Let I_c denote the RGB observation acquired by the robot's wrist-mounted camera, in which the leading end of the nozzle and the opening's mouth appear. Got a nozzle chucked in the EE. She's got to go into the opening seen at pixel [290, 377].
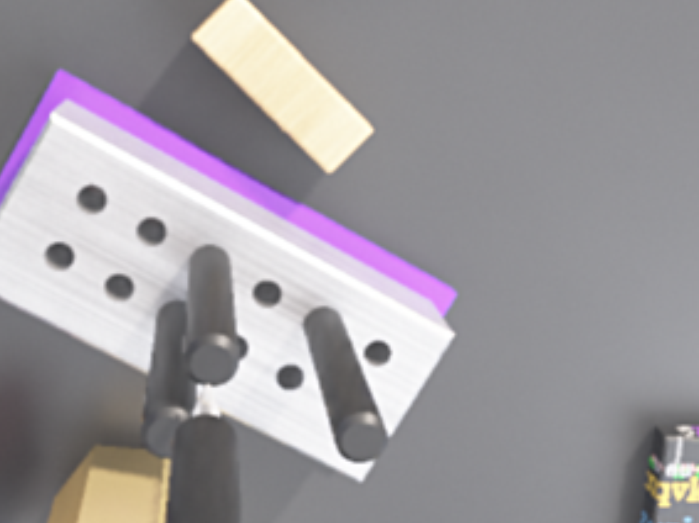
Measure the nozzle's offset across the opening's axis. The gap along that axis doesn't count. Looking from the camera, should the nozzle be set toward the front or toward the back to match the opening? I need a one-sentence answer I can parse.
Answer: It should be set toward the back.
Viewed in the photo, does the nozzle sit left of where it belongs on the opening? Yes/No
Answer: Yes
